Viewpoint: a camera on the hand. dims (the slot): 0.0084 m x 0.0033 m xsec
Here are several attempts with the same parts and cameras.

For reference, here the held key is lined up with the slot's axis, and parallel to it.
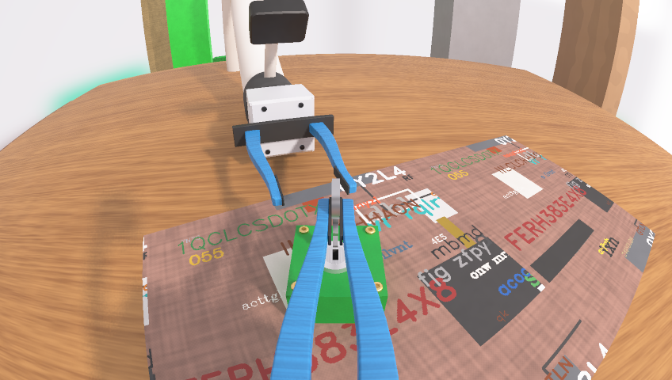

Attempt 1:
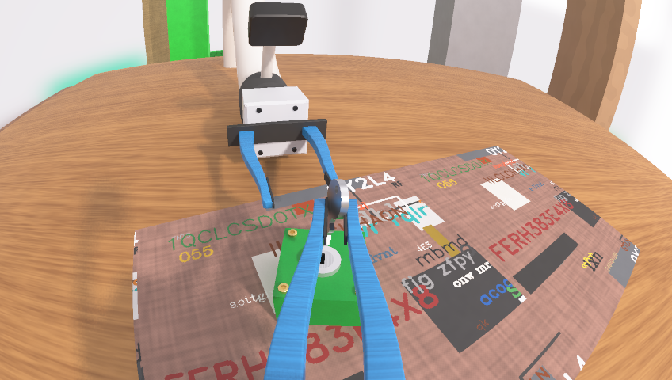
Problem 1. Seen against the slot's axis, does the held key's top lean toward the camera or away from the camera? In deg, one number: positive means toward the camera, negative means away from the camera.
0
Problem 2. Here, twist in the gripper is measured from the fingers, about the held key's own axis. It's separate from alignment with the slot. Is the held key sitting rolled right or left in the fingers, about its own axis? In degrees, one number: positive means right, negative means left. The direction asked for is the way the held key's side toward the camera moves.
17
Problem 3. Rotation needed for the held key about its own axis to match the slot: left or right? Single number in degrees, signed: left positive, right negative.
17
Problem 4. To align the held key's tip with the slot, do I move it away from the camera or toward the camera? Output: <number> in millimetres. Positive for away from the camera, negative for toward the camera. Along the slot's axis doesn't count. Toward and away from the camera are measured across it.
2
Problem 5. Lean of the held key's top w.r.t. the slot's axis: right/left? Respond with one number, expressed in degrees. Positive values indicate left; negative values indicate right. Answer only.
-9

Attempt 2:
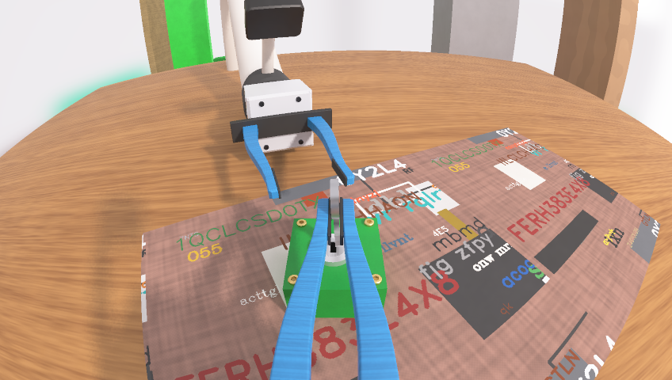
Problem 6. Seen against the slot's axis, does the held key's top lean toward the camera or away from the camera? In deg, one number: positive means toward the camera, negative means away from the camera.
0
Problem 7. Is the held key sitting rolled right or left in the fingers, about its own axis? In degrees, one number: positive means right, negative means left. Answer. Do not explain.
0
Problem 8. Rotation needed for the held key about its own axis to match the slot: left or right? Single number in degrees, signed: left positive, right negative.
0
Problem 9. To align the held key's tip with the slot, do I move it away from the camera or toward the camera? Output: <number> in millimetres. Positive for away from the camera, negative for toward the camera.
0
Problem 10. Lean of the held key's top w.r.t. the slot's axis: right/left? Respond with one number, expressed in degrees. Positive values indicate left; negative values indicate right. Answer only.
2

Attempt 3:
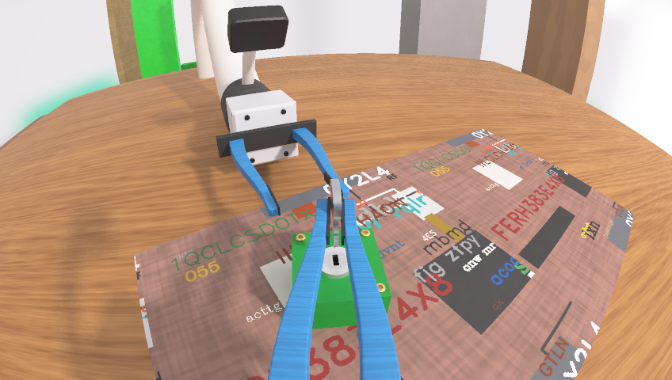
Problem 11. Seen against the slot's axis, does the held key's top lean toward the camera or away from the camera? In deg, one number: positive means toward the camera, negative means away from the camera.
0
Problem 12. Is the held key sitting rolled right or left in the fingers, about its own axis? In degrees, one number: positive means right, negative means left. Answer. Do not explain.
6
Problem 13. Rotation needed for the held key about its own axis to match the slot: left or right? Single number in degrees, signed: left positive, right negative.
0
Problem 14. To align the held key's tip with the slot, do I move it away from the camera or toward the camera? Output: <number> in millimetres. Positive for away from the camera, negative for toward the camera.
0
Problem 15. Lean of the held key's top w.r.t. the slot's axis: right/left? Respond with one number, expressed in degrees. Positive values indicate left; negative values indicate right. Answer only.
0

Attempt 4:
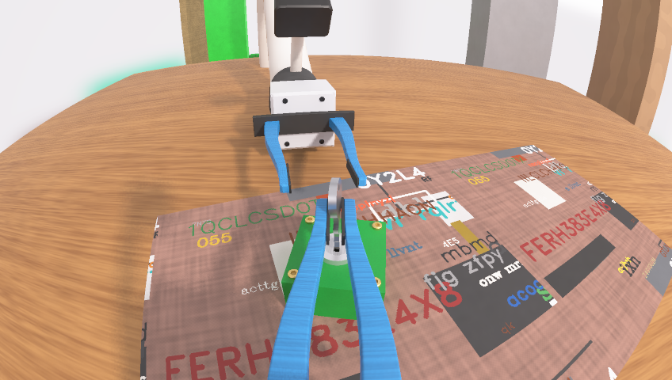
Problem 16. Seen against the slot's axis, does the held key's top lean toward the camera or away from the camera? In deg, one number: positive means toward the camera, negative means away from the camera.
-3
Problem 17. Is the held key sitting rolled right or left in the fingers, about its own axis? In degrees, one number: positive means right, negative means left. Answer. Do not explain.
-8
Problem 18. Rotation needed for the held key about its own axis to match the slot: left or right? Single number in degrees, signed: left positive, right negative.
-1
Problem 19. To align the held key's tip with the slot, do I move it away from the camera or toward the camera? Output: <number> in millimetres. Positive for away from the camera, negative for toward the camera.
2
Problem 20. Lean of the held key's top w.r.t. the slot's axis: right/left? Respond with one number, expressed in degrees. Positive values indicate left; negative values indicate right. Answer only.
3

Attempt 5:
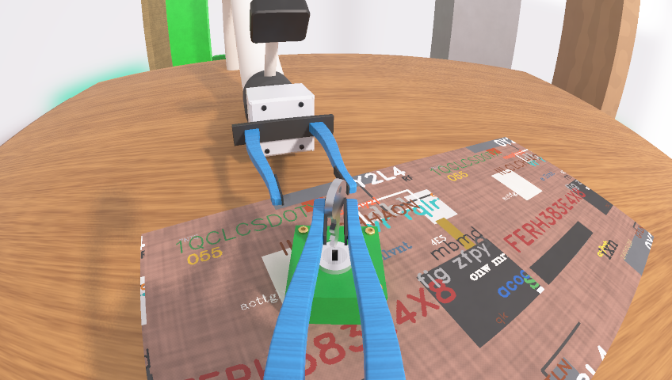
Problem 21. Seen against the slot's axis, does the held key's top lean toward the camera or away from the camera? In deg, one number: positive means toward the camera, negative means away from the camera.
0
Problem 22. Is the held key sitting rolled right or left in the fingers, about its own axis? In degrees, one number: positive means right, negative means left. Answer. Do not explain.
-21
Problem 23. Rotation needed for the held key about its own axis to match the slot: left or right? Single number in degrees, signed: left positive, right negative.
-21
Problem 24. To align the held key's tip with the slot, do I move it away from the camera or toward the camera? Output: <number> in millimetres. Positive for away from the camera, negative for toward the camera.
-1
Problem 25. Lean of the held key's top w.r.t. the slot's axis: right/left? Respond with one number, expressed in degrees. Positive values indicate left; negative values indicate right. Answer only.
-1

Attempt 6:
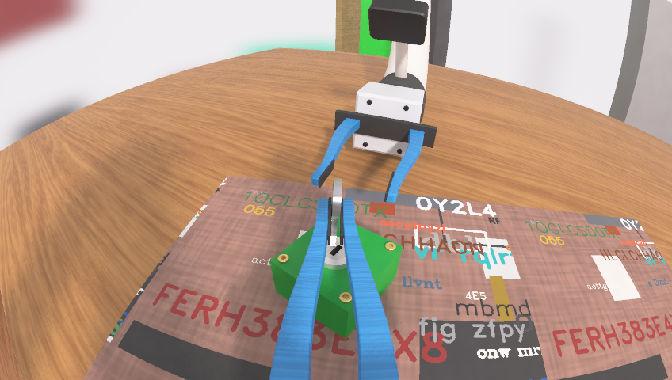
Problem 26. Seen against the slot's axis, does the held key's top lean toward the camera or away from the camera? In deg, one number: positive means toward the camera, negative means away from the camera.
0
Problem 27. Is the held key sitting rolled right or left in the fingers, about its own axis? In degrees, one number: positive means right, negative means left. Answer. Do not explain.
0
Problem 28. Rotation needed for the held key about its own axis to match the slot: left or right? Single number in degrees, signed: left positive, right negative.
37
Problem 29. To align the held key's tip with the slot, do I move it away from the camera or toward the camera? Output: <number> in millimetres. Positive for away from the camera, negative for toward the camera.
-1
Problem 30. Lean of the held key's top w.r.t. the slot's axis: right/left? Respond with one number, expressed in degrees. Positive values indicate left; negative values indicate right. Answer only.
-3
